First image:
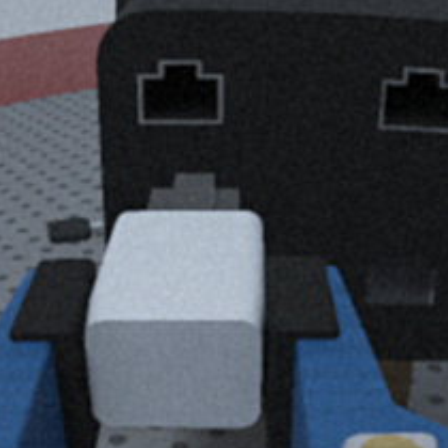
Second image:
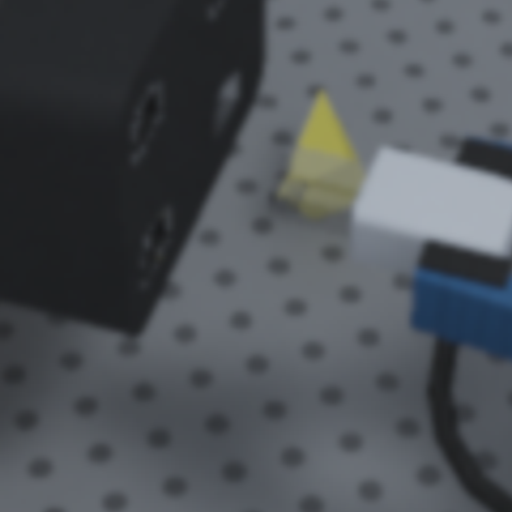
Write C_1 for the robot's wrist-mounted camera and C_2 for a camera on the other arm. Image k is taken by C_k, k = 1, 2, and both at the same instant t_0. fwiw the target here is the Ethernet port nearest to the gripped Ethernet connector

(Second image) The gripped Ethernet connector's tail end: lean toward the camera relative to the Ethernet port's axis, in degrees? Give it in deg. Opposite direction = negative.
1
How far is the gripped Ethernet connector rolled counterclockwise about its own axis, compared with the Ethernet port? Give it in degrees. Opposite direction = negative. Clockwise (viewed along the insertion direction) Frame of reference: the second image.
1
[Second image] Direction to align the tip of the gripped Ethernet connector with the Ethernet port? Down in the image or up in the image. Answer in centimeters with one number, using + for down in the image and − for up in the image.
-0.41
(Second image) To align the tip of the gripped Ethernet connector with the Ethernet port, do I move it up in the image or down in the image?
Up
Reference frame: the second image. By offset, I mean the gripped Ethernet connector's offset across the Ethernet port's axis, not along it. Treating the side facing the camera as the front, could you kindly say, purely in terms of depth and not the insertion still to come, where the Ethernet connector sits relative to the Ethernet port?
Behind it
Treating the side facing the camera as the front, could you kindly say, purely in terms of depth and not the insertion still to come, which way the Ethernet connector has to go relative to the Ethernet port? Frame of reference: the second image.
Toward the front
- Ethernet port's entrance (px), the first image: (180, 99)
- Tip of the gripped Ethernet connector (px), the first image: (196, 210)
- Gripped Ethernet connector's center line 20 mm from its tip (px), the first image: (187, 277)
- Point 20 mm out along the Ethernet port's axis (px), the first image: (172, 136)
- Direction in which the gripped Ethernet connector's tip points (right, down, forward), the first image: [0.01, -0.56, 0.83]
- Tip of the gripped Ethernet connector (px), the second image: (280, 180)
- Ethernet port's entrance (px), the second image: (147, 122)
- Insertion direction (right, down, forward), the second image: [-0.95, -0.23, 0.20]
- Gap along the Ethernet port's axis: 2.26 cm
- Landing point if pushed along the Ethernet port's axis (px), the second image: (156, 149)
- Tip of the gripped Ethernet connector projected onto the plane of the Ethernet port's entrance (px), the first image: (201, 157)
